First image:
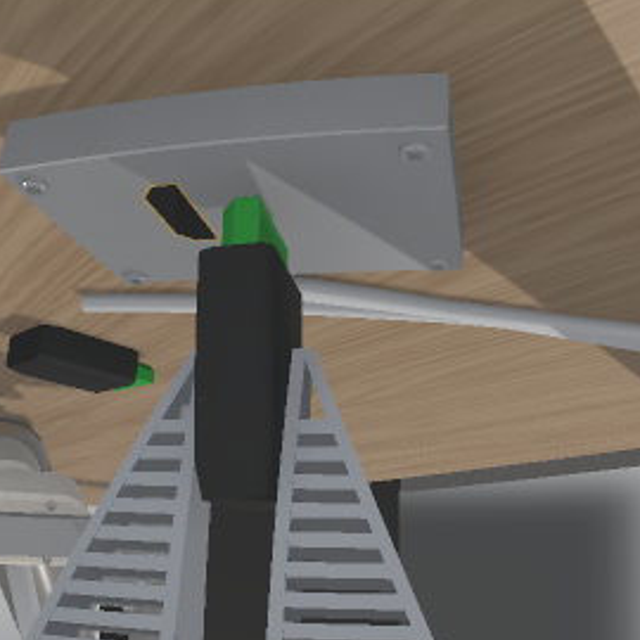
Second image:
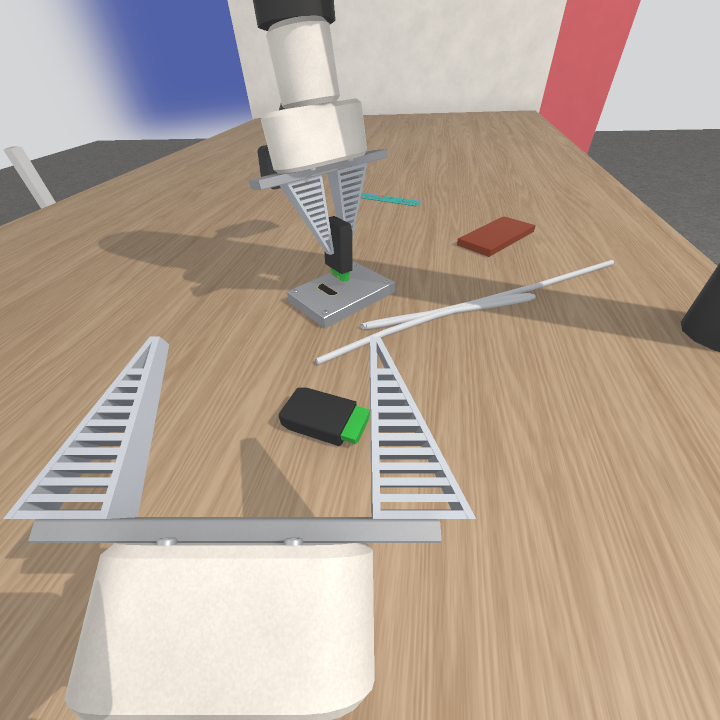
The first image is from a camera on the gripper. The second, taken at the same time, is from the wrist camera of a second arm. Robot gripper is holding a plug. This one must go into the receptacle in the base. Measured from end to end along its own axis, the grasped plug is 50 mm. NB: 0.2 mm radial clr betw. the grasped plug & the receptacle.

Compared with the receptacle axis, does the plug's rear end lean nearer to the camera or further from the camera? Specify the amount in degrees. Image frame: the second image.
further, 1°
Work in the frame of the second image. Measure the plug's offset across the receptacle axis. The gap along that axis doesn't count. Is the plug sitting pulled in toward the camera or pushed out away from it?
Pushed out away from the camera, 12.5 mm.
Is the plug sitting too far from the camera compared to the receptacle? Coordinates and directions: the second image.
Yes
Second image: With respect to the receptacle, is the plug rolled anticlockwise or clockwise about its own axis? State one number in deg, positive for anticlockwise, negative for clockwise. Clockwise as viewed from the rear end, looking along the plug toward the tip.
-3
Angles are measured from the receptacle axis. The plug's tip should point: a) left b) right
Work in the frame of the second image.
b
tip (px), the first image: (255, 225)
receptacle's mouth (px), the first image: (179, 214)
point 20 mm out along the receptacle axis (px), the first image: (167, 312)
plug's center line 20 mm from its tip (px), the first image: (253, 330)
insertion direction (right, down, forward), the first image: [0.00, -0.98, 0.22]
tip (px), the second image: (338, 276)
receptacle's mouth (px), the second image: (326, 289)
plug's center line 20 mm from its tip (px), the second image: (338, 255)
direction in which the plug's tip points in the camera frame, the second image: [-0.01, 0.75, 0.66]
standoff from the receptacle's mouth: 5.3 mm
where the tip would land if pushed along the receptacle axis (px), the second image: (339, 281)
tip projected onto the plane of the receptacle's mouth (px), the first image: (257, 199)
